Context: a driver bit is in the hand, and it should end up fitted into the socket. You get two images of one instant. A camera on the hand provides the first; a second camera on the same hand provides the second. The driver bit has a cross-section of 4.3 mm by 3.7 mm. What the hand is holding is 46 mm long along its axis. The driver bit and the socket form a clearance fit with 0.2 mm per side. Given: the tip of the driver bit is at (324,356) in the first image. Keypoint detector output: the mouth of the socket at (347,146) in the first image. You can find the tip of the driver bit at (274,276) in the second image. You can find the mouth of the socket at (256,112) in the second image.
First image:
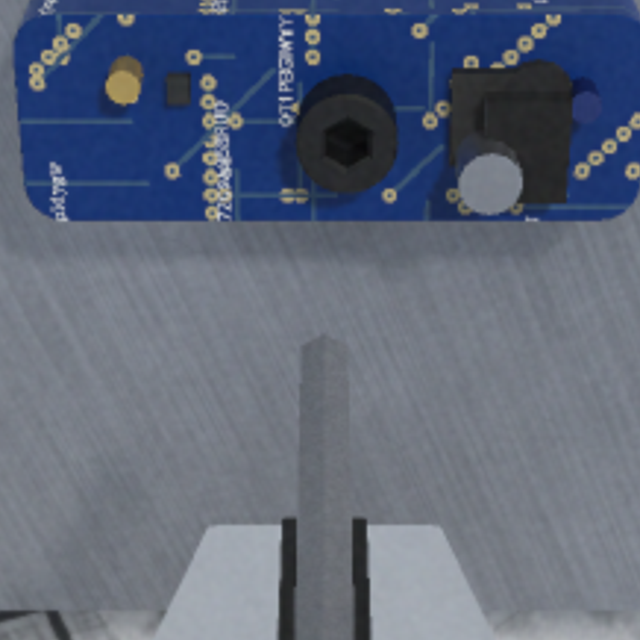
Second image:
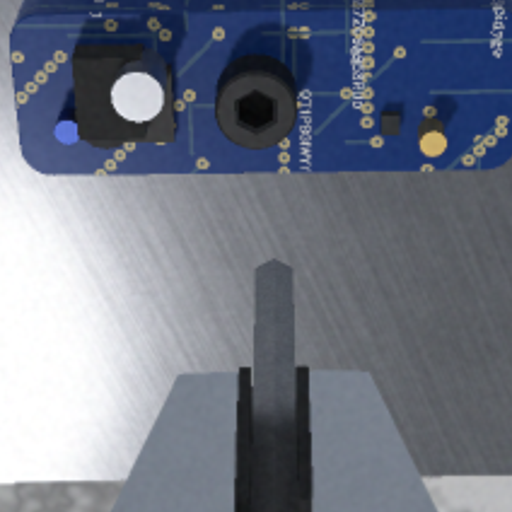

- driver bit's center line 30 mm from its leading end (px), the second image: (274,445)
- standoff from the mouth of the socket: 44 mm
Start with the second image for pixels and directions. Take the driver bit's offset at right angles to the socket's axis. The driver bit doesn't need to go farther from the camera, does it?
Yes, it does.
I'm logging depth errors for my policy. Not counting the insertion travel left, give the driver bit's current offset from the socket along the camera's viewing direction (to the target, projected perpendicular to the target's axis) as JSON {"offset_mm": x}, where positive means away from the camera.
{"offset_mm": -1}
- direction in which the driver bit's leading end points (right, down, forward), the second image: [0.00, -0.56, 0.83]
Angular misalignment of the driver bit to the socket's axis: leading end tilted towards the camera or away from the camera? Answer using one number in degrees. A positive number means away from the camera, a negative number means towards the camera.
0
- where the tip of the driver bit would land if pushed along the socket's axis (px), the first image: (324,154)
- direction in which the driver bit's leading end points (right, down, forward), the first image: [0.00, -0.56, 0.83]
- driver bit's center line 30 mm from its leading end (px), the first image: (324,557)
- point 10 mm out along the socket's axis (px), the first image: (348,185)
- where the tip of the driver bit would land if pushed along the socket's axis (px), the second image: (274,105)
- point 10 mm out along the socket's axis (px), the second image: (255,145)
